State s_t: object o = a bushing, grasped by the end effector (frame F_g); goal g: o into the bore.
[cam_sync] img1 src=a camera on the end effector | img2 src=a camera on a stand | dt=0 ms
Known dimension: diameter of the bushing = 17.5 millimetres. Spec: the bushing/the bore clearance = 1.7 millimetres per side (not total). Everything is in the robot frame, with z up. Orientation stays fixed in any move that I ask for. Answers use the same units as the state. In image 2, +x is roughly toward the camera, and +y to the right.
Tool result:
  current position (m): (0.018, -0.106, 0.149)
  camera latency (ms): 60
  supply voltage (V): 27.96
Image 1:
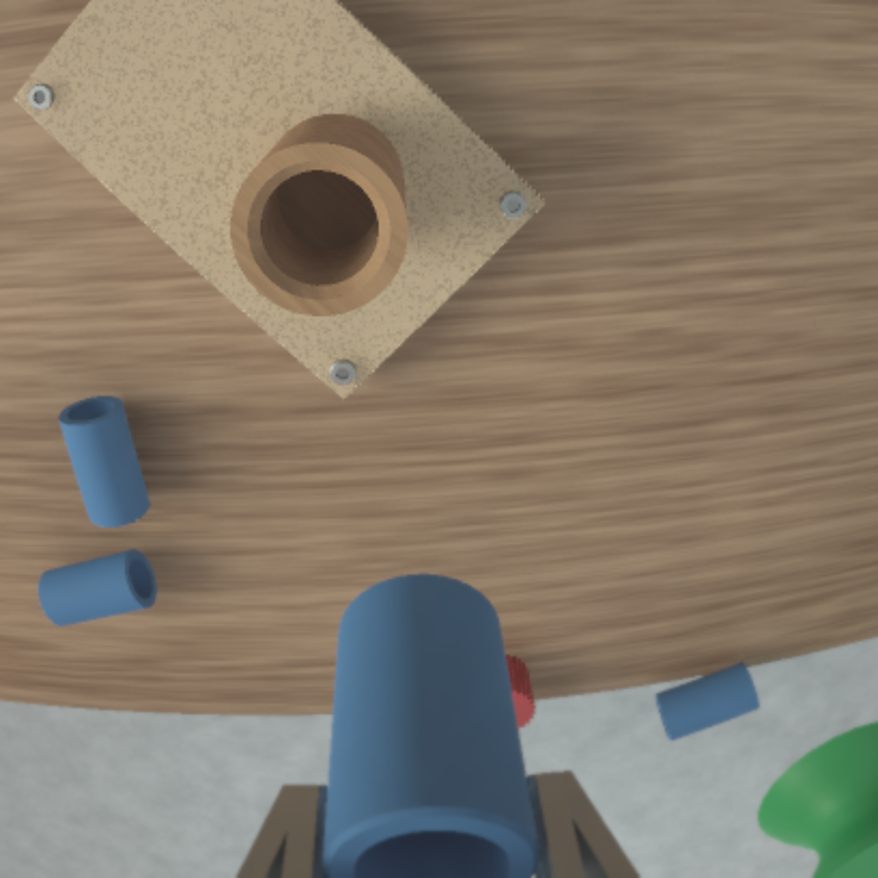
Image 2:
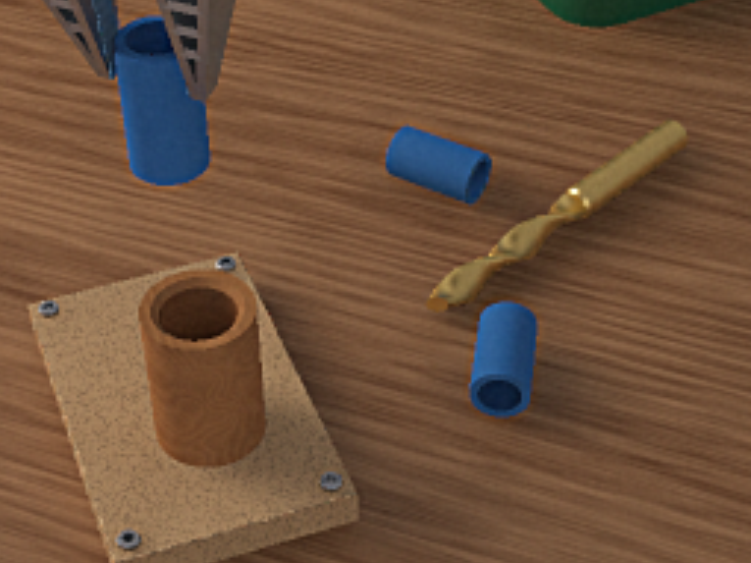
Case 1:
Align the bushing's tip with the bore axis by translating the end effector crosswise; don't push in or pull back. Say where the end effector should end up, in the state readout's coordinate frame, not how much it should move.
(-0.013, -0.104, 0.149)
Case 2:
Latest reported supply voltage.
27.96 V
